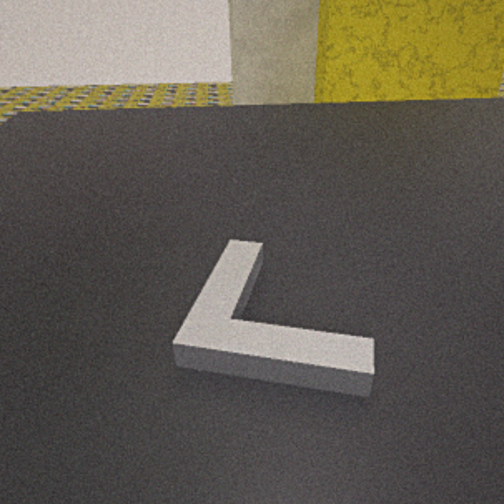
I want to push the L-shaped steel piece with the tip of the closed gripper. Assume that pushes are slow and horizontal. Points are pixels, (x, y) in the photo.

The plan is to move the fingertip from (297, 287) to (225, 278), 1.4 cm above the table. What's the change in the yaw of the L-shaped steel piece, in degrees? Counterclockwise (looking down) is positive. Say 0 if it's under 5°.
15
